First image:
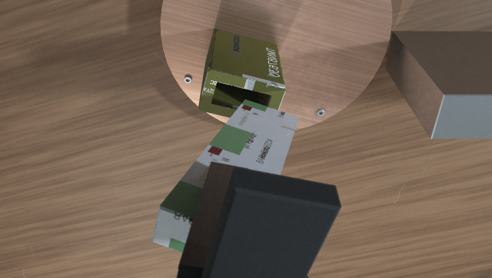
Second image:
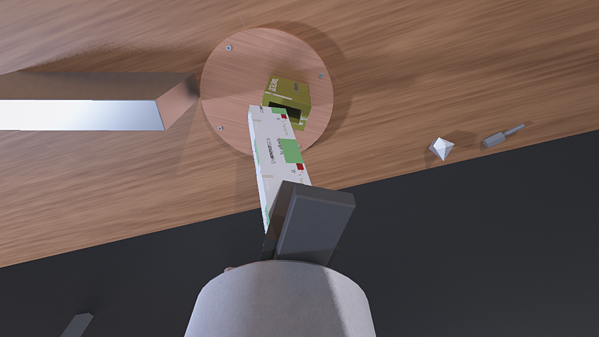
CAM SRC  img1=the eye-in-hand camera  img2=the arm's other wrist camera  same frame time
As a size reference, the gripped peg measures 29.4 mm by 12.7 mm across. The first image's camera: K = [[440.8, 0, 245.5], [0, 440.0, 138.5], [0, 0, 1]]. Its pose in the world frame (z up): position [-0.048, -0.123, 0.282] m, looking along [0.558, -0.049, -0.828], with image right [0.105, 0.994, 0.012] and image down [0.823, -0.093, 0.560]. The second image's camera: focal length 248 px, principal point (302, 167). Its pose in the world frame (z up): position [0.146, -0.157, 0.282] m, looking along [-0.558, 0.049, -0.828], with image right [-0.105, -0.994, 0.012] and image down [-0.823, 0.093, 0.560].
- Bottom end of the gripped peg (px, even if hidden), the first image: (268, 118)
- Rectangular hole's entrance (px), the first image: (241, 99)
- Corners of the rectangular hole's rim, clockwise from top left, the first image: (217, 81), (272, 95), (264, 116), (211, 103)
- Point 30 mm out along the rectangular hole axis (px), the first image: (241, 130)
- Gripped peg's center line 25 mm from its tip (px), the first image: (260, 135)
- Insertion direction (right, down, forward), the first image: [-0.01, -0.56, 0.83]
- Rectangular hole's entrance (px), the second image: (284, 113)
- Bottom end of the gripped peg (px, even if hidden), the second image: (266, 113)
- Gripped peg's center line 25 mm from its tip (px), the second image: (271, 131)
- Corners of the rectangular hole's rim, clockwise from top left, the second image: (269, 101), (303, 110), (299, 124), (266, 115)
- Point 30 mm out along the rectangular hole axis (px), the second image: (282, 127)
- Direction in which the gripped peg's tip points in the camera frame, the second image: [-0.23, -0.71, 0.66]
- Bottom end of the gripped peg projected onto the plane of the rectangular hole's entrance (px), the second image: (268, 107)
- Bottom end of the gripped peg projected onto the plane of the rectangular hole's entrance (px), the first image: (267, 107)
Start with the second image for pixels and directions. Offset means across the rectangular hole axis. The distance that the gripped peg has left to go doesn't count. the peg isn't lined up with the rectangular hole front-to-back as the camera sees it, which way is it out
forward, toward the camera
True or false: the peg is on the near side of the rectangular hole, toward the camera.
True
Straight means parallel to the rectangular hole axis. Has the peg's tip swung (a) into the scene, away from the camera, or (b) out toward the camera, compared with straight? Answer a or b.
b
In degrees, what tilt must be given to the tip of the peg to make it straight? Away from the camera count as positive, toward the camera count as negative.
+9.5°
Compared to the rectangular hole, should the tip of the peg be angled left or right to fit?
Right.
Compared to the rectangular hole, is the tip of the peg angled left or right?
Left.
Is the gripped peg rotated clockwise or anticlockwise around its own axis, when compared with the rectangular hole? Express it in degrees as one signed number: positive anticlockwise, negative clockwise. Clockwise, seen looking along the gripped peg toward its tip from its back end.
1.9
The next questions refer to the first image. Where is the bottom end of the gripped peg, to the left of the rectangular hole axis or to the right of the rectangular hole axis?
Right
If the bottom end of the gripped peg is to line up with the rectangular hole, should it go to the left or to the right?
Left
